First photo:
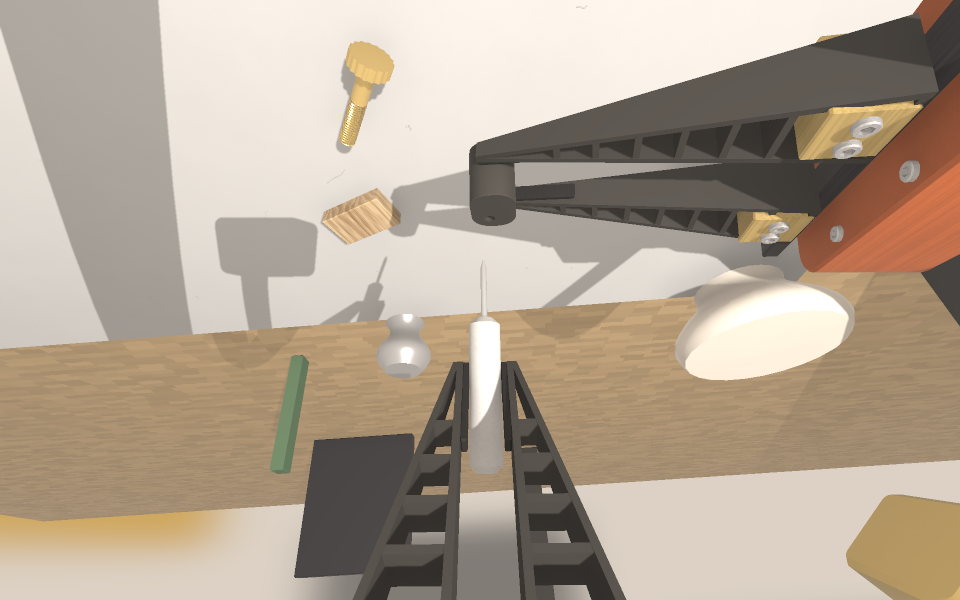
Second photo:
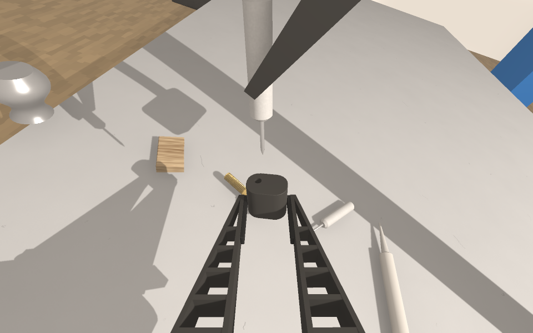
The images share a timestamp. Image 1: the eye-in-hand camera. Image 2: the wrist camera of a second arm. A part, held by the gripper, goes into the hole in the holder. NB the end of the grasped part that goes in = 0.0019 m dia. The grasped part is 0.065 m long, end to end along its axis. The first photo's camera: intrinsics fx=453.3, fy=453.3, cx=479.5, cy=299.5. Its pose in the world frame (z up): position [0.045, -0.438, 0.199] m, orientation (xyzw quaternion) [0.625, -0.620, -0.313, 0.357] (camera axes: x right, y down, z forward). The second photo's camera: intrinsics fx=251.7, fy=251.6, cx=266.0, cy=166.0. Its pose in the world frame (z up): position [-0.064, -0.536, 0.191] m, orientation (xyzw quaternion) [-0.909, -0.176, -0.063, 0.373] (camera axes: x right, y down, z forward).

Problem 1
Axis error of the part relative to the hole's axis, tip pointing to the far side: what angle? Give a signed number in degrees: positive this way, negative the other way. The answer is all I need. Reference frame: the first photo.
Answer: 0

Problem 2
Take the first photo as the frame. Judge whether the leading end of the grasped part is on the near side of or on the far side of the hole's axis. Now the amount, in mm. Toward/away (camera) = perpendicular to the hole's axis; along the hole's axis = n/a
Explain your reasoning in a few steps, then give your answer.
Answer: The first photo: tip at (483, 259), hole at (489, 218)
The second photo: tip at (262, 154), hole at (257, 180)
Let g be the gap along the axis, d the offset away from the first photo's camera, and s the offset to the right in the first photo
s ≈ -2.2 mm
In the first photo it looks 12.9 mm out along the axis: 0.89 g + 0.46 d = 12.9
In the second photo it looks 3.1 mm across the axis (right is positive): -0.96 d - 0.27 s = 3.1
Solving: g = 15.8 mm, d = -2.6 mm
Answer: Near side, 2.6 mm
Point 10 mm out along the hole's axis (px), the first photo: (490, 245)
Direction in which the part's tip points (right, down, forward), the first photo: [-0.01, -0.96, 0.29]
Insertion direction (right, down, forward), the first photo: [-0.01, -0.96, 0.29]
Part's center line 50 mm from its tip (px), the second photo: (258, 42)
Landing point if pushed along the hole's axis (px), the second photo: (263, 178)
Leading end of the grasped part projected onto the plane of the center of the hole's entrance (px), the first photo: (482, 215)

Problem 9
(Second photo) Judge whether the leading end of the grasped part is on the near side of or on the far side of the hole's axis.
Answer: Far side
